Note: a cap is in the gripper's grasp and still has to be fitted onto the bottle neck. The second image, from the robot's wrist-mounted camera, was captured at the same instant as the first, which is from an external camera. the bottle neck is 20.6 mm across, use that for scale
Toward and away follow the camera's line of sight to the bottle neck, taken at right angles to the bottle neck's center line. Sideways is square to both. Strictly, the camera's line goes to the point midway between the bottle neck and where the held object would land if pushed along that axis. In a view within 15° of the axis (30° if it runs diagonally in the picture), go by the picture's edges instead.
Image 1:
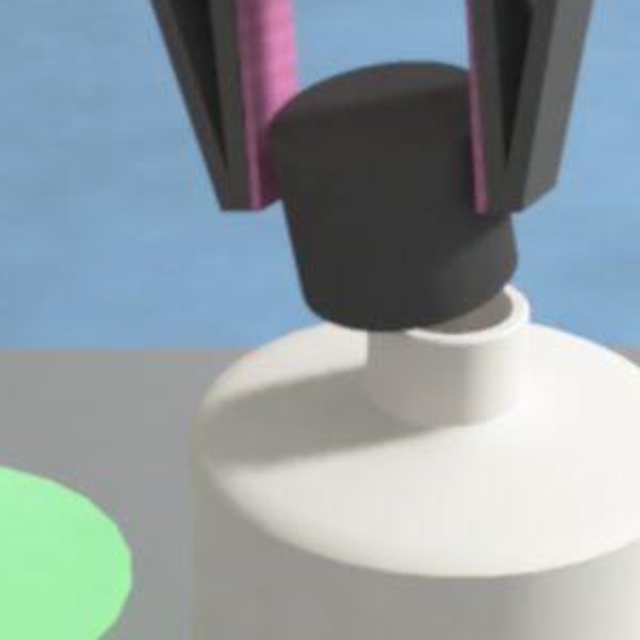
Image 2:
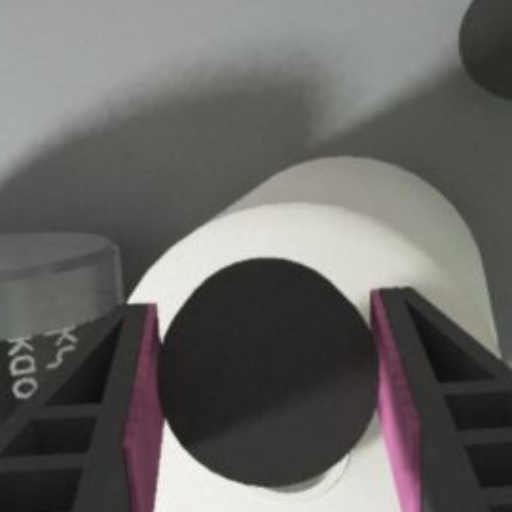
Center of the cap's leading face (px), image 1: (409, 274)
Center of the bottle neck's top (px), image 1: (448, 303)
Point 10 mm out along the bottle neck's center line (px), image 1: (451, 233)
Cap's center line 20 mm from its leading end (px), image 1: (381, 128)
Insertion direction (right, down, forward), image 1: [0.00, 0.87, 0.49]
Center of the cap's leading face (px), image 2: (266, 352)
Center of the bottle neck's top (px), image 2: (284, 440)
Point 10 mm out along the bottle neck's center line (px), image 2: (275, 464)
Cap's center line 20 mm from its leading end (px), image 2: (268, 374)
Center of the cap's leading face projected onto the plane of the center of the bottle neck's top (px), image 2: (279, 331)
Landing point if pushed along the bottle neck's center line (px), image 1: (406, 363)
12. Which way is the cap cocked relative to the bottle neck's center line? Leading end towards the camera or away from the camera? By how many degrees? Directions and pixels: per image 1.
Away, 4°
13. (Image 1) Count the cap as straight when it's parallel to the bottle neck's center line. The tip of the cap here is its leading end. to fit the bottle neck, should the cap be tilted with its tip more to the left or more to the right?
left
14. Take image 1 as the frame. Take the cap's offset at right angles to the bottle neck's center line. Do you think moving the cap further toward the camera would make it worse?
Yes
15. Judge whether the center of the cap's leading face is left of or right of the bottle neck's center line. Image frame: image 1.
Left
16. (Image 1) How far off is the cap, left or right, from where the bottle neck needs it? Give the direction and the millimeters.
4.9 mm left
